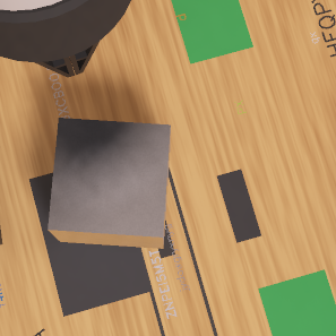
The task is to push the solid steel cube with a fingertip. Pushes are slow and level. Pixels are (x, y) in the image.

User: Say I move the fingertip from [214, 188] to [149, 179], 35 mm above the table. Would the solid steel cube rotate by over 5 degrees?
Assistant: No
